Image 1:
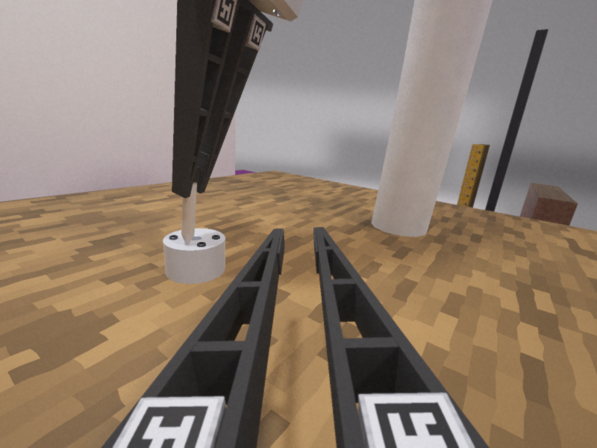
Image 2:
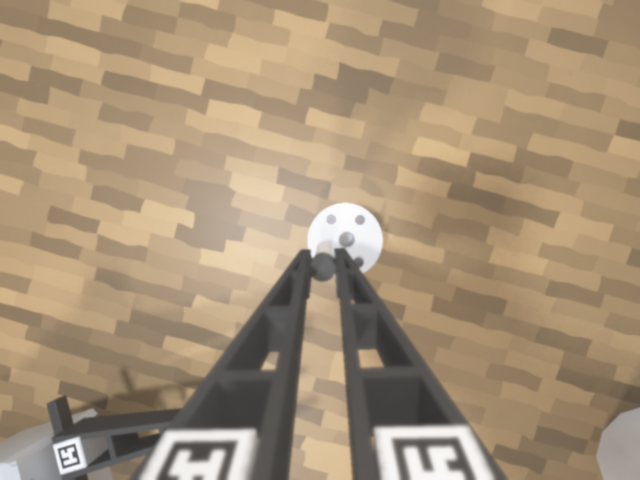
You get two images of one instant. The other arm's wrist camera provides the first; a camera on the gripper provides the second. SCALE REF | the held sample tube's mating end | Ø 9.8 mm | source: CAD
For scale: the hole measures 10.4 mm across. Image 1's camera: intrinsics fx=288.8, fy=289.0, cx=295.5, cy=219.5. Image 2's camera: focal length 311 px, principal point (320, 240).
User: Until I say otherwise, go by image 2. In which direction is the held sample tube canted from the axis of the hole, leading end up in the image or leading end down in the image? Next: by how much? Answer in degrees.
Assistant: up, 5 deg

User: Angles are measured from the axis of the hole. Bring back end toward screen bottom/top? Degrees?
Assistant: Toward screen top, 5°

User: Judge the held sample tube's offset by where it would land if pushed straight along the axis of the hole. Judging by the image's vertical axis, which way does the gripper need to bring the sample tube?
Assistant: Up

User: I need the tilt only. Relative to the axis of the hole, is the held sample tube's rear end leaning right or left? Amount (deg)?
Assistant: 0 deg
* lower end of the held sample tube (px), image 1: (187, 244)
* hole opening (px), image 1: (195, 237)
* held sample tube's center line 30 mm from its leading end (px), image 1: (188, 208)
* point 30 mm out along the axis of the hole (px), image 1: (194, 203)
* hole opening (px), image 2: (346, 239)
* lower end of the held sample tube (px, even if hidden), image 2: (324, 246)
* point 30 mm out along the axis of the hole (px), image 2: (349, 242)
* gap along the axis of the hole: 0.2 mm
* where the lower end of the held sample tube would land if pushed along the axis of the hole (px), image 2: (324, 245)
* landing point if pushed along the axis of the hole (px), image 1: (187, 244)
